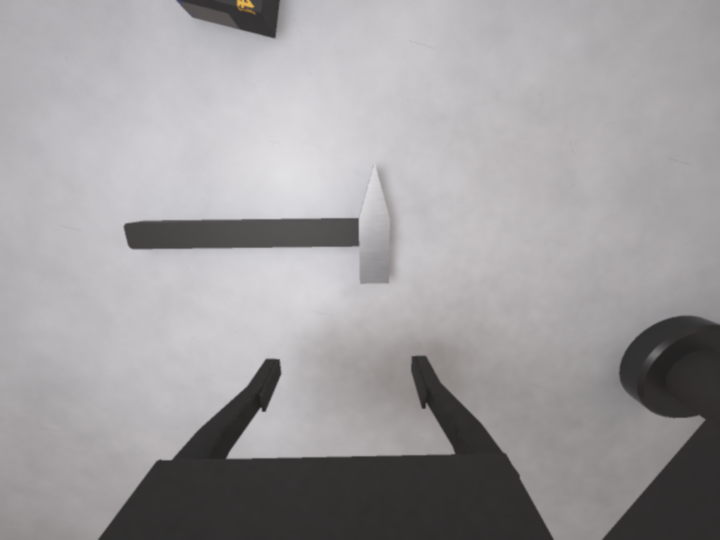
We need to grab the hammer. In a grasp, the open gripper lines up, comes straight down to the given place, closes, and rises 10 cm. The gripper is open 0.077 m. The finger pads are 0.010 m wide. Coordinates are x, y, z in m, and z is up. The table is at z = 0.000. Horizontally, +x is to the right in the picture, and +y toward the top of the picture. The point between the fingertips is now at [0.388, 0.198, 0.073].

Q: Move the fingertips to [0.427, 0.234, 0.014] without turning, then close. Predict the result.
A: It's held firmly, and lifts cleanly.
